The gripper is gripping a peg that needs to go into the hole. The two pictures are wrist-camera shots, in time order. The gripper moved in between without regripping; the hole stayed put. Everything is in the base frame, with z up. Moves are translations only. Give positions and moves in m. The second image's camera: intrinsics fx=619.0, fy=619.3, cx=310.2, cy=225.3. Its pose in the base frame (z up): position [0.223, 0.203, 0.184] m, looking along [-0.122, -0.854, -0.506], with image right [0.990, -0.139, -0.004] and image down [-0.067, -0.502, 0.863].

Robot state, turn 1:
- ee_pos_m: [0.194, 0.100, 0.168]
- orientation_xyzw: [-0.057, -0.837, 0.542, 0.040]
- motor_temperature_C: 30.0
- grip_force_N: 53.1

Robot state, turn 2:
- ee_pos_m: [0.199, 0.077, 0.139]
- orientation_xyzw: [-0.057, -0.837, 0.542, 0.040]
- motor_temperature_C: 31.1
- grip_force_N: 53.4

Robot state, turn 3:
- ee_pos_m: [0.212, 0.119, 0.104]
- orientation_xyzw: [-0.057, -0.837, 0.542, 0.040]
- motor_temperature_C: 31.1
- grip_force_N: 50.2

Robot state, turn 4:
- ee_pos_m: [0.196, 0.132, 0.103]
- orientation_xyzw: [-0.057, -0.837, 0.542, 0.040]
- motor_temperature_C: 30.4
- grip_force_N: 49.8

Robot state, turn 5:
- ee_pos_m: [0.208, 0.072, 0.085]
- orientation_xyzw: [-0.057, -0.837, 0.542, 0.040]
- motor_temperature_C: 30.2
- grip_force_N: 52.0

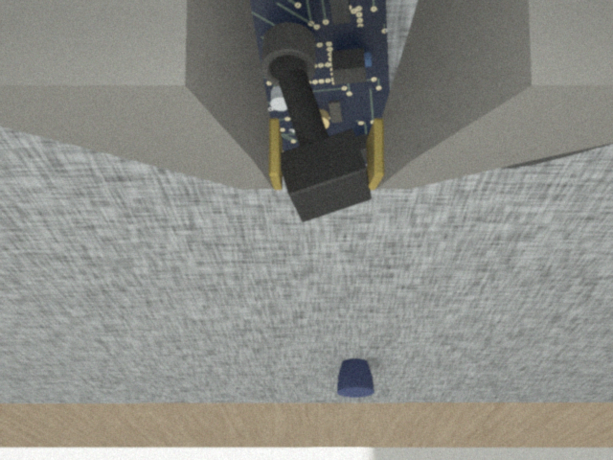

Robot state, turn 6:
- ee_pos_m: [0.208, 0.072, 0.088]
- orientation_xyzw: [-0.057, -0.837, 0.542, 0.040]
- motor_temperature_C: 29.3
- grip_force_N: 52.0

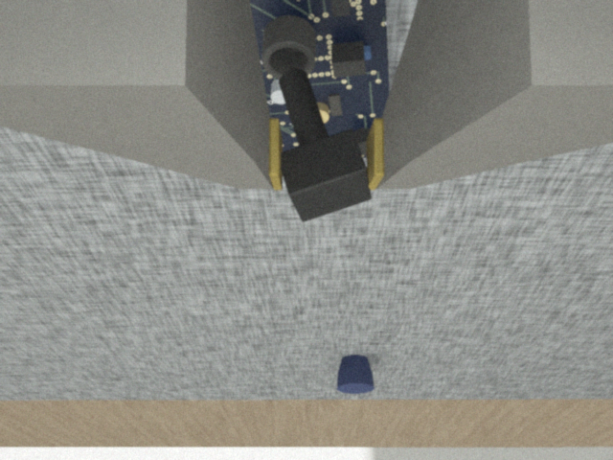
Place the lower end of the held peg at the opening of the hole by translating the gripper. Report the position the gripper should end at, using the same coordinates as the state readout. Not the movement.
[0.207, 0.071, 0.081]
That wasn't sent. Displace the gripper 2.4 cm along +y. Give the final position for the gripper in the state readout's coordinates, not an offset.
[0.208, 0.096, 0.088]
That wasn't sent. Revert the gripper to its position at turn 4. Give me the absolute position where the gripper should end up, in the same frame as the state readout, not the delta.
[0.196, 0.132, 0.103]
